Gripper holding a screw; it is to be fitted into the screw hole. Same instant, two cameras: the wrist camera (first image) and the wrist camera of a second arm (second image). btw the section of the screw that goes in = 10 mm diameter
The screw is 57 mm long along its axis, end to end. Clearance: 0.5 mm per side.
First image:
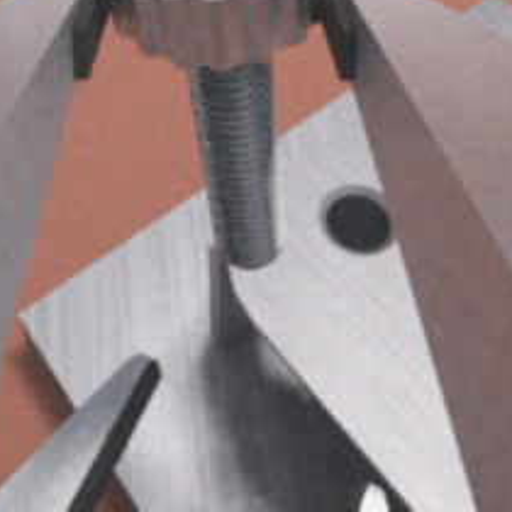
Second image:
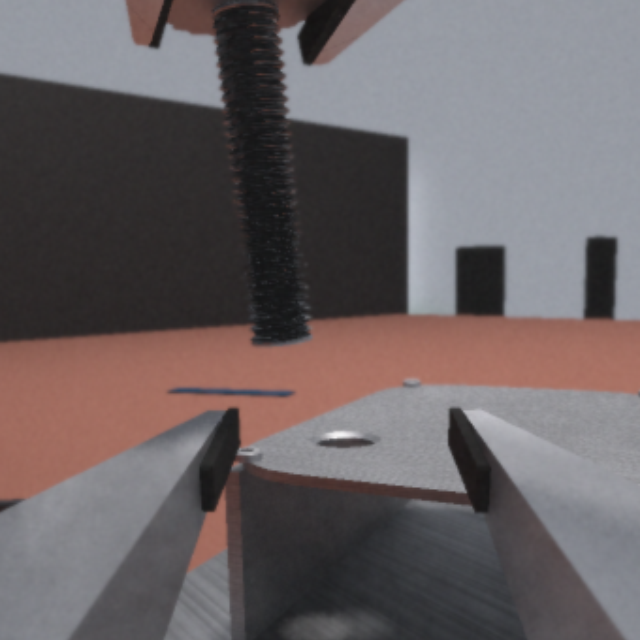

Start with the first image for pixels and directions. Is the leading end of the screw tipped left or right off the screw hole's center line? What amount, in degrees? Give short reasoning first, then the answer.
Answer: Leading end at x=249, y=239
30 mm back along its center line: x=232, y=97
If it were straight, that would be at x=255, y=96
The difference has a component of 22.5 px left
At about 8.54 px/mm, that's 22.5 / 8.54 = 2.6 mm
Its back end leans asin(2.6 / 30) = 5° that way, so its leading end points right
Answer: Right, 5 degrees
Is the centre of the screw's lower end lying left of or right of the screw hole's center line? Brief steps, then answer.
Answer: Leading end at x=249, y=239, screw hole at x=359, y=218
Gap along the axis ≈ 20.8 mm
Pushed straight in, it lands at x=246, y=315
Its miss has a component of 100.6 px left
Scale that way ≈ 6.34 px/mm
Offset = 100.6 / 6.34 = 15.9 mm
Answer: Left
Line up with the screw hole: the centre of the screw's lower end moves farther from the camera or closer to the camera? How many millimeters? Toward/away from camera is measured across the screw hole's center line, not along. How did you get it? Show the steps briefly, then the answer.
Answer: The first image: leading end at x=249, y=239, screw hole at x=359, y=218
The second image: leading end at x=282, y=342, screw hole at x=345, y=439
Let g be the gap along the axis, d the offset away from the first image's camera, and s the offset to the right in the first image
s ≈ -15.9 mm
In the first image it looks -6.4 mm out along the axis: 0.56 g + 0.83 d + 0.08 s = -6.4
In the second image it looks 15.0 mm out along the axis: 0.98 g + 0.21 d + 0.06 s = 15.0
Solving: g = 20.6 mm, d = -20.1 mm
Answer: Farther, 20.1 mm
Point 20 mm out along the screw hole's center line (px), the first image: x=372, y=144
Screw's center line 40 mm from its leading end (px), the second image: x=251, y=68
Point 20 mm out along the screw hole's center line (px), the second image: x=343, y=334
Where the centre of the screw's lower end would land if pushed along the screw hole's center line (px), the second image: x=286, y=473
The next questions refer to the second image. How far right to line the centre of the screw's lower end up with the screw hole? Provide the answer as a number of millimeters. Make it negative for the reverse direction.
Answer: 10.4
